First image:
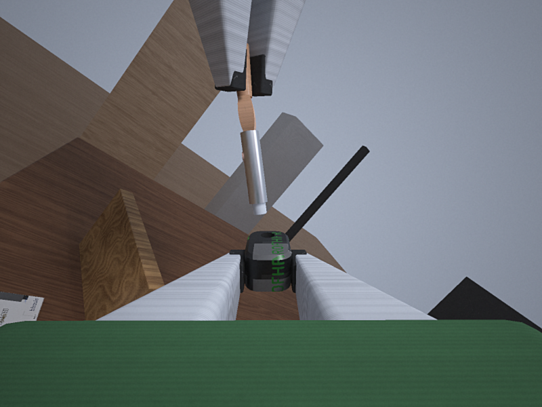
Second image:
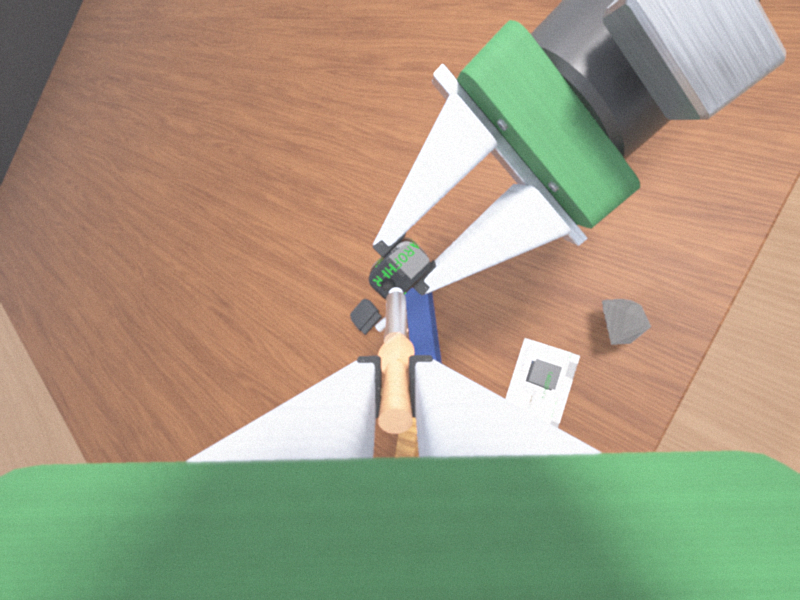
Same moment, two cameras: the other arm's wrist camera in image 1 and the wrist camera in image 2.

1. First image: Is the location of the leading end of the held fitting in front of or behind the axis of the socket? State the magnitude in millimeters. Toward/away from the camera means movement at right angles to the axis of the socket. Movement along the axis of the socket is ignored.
2 mm in front

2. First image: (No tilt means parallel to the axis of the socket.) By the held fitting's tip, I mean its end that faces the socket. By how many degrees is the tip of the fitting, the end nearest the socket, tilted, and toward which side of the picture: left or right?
7° to the right

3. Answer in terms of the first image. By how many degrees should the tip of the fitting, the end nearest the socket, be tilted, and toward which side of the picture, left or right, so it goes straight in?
7° to the left

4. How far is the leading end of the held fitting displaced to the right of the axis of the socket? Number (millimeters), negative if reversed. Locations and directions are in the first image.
-4

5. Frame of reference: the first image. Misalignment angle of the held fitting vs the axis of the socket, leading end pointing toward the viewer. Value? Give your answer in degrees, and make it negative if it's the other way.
8

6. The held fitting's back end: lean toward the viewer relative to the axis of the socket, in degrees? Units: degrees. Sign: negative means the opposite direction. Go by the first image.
-8

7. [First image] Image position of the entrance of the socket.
(267, 235)

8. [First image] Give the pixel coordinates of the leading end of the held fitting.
(259, 213)

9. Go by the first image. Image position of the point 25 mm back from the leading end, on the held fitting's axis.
(253, 161)

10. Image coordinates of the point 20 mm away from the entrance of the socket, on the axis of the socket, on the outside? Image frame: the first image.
(267, 196)

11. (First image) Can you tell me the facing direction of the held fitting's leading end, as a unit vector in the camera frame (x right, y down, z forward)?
[0.12, 0.99, 0.09]

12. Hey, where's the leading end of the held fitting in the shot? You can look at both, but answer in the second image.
(396, 293)

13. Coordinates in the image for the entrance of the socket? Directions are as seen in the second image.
(387, 284)

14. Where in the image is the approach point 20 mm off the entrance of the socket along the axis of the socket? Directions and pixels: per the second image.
(387, 296)

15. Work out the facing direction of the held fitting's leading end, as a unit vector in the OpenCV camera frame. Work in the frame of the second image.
[-0.01, -0.45, 0.89]

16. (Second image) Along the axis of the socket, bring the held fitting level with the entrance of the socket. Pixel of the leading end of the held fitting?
(395, 287)

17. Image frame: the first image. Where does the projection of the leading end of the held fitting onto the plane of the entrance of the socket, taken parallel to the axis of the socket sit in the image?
(260, 236)
